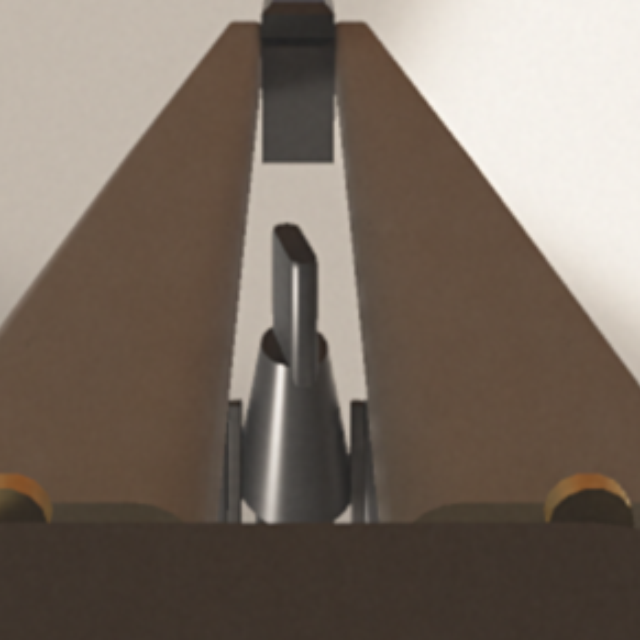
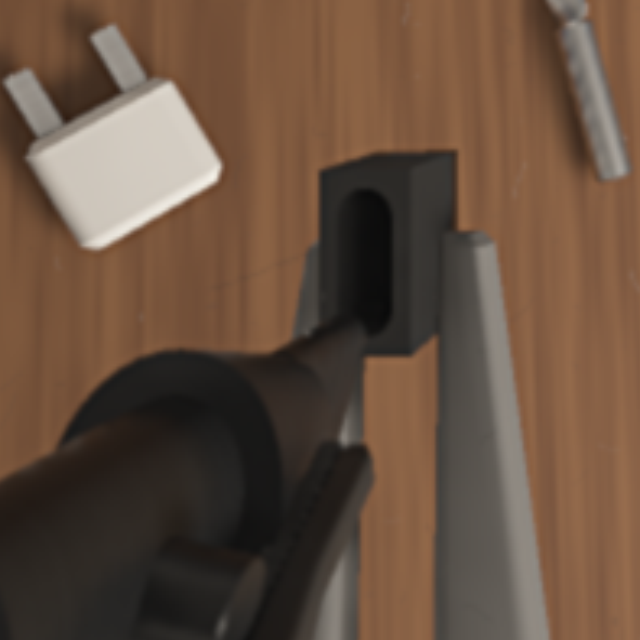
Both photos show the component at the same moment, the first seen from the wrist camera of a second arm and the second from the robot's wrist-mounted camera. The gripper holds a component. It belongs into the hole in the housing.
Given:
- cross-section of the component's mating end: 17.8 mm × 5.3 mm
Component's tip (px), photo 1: [294, 242]
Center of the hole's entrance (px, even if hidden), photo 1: [298, 141]
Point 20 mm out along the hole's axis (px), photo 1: [298, 242]
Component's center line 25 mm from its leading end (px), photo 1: [294, 369]
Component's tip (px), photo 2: [333, 383]
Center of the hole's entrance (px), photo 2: [364, 263]
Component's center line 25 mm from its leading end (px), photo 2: [255, 439]
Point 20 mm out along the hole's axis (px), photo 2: [313, 292]
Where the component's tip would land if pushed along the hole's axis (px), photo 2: [369, 354]
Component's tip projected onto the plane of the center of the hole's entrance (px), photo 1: [294, 163]
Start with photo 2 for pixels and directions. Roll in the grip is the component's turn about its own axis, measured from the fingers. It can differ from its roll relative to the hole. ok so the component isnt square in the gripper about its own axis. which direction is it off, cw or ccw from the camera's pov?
cw
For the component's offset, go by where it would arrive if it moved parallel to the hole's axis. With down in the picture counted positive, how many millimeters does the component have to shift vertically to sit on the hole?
-12 mm
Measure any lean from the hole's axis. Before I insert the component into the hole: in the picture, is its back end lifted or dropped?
Lifted
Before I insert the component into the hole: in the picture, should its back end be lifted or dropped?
Dropped
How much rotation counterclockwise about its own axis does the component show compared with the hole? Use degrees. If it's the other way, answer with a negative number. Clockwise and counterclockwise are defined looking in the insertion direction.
-14
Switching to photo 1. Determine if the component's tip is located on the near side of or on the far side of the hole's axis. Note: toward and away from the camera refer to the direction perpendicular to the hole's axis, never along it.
Near side
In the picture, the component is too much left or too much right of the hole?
Too much left
